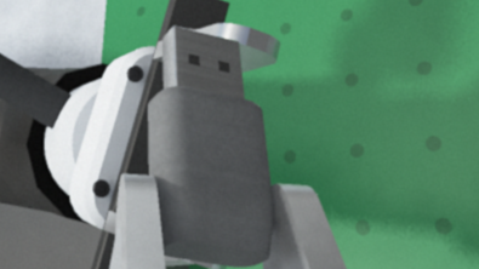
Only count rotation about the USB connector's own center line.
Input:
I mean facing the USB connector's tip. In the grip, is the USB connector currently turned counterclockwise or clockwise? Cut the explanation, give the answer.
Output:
counterclockwise
